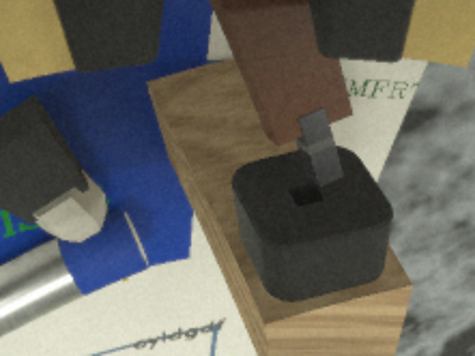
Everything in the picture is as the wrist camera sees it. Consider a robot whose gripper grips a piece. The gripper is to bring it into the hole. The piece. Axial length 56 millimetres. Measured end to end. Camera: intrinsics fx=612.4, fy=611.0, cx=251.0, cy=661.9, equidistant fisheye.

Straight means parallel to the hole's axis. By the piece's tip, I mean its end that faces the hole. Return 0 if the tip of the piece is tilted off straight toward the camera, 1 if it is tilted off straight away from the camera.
0
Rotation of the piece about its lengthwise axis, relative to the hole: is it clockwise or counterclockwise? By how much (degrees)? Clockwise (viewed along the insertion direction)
Can't tell exactly from this view: somewhere between 13° clockwise and 16° counterclockwise. I'd look again from closer, or from another side.
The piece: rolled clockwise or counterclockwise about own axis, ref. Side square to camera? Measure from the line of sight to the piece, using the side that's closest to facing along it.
counterclockwise
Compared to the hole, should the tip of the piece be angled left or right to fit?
Left.
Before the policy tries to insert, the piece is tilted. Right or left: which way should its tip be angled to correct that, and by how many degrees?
Left, 12 degrees
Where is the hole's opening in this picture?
[306, 194]
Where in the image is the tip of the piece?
[325, 176]
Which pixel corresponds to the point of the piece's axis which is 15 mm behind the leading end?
[299, 93]
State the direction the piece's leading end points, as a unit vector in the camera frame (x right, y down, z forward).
[0.29, 0.12, 0.95]
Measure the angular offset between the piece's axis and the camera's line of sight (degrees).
53
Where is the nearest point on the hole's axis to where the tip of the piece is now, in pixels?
[305, 178]
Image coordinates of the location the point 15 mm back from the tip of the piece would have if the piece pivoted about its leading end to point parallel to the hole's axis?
[325, 97]
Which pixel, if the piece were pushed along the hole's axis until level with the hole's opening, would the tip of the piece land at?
[324, 191]
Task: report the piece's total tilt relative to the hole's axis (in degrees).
13
